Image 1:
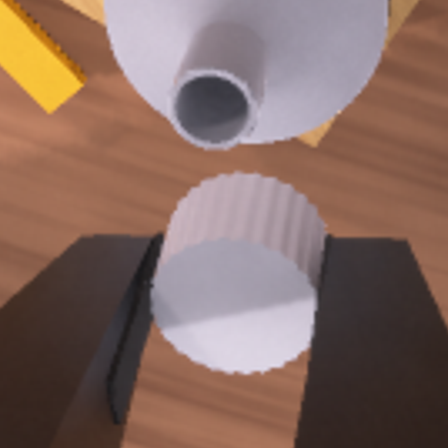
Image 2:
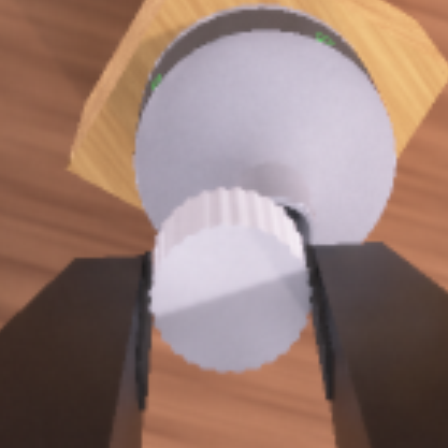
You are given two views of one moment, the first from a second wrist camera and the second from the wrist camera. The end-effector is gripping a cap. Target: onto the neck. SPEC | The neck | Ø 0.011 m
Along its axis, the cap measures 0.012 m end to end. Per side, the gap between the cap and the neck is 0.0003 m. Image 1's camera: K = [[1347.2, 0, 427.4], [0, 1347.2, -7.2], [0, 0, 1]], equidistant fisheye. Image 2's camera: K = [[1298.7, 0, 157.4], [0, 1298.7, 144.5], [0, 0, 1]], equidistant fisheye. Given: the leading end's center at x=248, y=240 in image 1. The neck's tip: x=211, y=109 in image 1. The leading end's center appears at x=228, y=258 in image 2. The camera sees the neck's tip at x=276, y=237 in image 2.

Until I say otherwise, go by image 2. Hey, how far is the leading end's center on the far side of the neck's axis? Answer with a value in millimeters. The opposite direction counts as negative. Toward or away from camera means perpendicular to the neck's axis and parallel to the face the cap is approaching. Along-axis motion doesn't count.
-6
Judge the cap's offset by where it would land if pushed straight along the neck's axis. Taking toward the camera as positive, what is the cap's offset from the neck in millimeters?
6 mm
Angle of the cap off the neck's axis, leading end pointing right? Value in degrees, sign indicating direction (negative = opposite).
-0.2
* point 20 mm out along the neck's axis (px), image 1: x=183, y=195
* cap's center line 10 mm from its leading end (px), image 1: x=237, y=296
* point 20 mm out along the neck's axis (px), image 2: x=286, y=302
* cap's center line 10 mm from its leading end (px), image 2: x=230, y=292
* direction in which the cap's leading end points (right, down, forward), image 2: [0.03, -0.28, 0.96]
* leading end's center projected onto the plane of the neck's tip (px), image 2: x=225, y=198
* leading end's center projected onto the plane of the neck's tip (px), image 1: x=268, y=152
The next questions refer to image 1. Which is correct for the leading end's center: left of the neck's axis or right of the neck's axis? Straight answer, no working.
right
